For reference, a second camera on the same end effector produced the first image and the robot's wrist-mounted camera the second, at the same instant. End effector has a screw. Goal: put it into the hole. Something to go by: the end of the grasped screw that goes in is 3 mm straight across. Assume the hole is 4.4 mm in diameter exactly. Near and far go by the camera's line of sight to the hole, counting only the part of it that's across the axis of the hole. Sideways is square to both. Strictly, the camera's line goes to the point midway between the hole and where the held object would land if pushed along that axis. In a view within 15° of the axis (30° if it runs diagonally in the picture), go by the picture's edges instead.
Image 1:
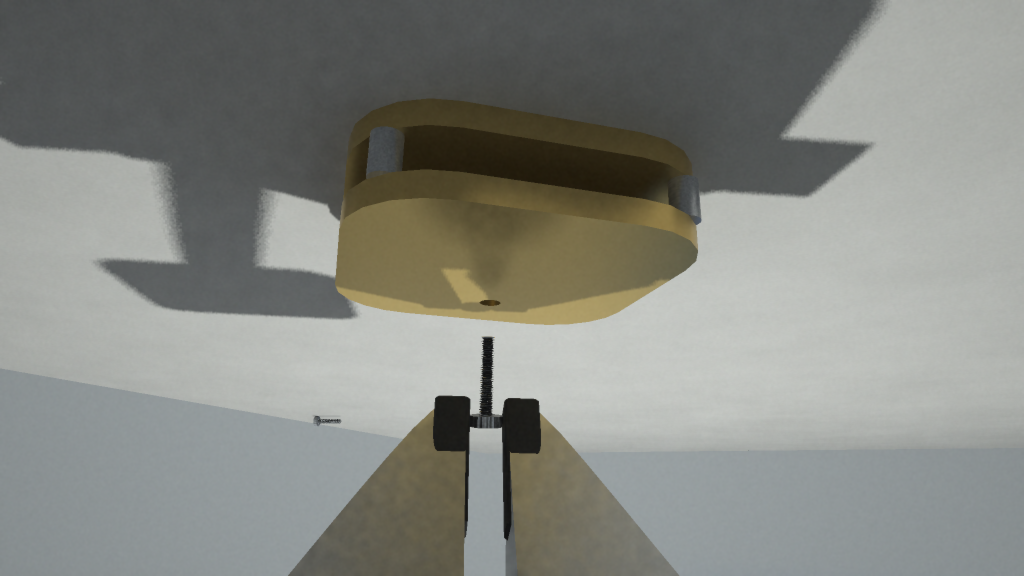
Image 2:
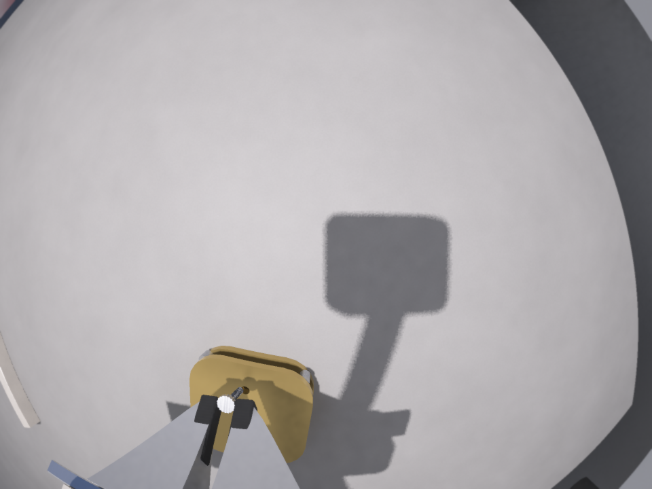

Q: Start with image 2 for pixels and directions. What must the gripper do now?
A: Swing the screw's tail end 7° right and 11° to the far side, pivoting on its leading end. Shift the screw 1.9 mm right and 3.4 mm to the far side. Then slide it straight in.
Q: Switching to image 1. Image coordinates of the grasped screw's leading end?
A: [488, 336]
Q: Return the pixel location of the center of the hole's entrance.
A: [490, 302]
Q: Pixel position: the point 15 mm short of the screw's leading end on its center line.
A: [486, 408]
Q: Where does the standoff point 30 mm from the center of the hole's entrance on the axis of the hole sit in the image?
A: [485, 450]
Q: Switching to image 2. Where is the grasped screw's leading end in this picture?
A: [240, 390]
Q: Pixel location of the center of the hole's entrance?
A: [245, 390]
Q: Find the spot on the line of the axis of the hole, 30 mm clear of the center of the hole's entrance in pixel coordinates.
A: [225, 429]
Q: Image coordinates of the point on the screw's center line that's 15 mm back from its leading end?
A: [228, 401]
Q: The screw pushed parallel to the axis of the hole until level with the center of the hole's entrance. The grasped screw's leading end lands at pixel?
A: [243, 383]
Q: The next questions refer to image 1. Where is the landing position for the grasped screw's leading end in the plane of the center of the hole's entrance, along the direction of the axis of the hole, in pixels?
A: [489, 308]
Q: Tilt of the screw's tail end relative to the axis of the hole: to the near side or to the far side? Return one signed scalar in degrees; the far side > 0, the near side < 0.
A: 13
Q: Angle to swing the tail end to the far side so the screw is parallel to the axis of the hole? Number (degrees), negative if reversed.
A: -13
